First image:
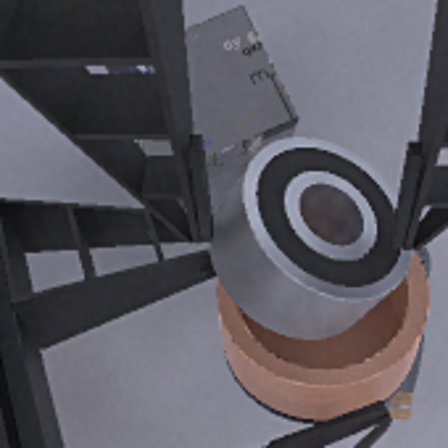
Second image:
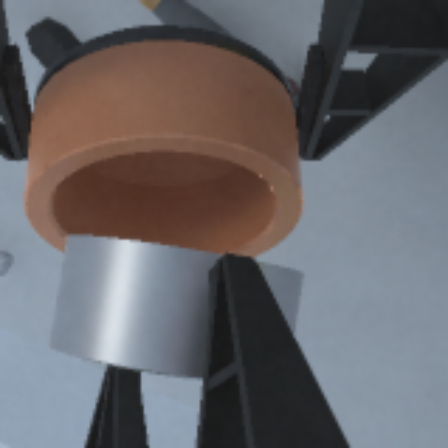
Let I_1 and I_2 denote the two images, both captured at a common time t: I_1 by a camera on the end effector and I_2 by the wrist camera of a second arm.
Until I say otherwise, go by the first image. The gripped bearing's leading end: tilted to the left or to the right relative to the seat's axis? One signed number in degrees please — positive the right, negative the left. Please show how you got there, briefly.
Leading end at [292, 258]
10 mm back along its center line: [313, 234]
If it were straight, that would be at [293, 231]
The difference has a component of 20.6 px to the right
At about 4.83 px/mm, that's 20.6 / 4.83 = 4.3 mm
Its back end leans asin(4.3 / 10) = 25° that way, so its leading end points to the left
=> -25
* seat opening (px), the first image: [323, 288]
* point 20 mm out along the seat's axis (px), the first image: [327, 238]
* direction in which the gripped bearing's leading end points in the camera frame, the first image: [-0.42, 0.47, 0.78]
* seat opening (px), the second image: [163, 215]
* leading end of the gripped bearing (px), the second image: [185, 256]
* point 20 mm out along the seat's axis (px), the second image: [163, 321]
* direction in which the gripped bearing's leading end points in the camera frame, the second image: [0.16, -0.98, 0.10]
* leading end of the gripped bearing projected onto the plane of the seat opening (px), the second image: [184, 197]
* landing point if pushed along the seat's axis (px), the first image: [292, 284]
